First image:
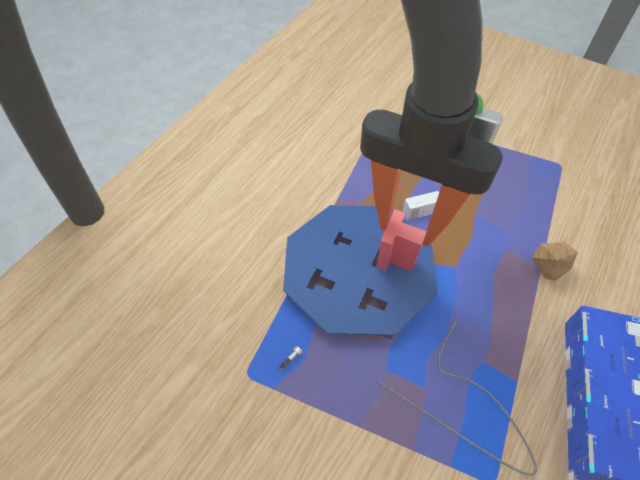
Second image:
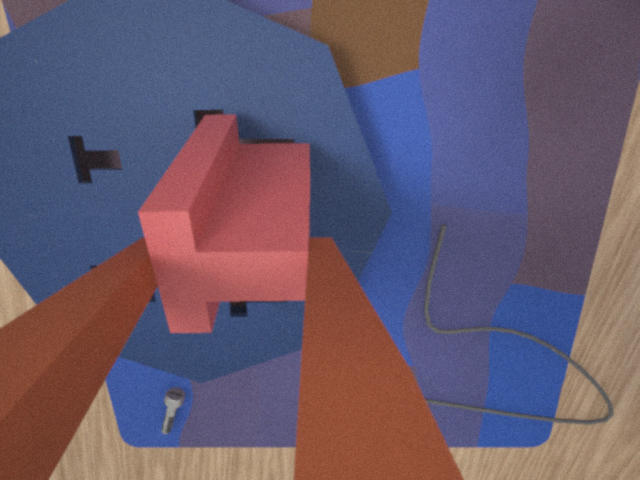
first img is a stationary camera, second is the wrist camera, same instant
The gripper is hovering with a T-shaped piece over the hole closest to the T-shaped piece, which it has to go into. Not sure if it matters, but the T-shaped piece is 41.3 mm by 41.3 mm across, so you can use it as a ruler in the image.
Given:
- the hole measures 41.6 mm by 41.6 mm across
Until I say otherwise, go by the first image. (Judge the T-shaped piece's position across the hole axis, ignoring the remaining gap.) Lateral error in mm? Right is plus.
6.5 mm

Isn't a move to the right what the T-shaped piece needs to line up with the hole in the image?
No

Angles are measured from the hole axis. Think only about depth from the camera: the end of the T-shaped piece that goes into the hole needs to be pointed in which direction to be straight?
Toward the camera

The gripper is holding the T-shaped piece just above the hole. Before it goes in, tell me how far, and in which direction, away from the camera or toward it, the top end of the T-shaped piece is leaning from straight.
10 degrees, toward the camera

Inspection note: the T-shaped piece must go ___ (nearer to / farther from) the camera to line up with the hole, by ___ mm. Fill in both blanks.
Farther from, 1.7 mm
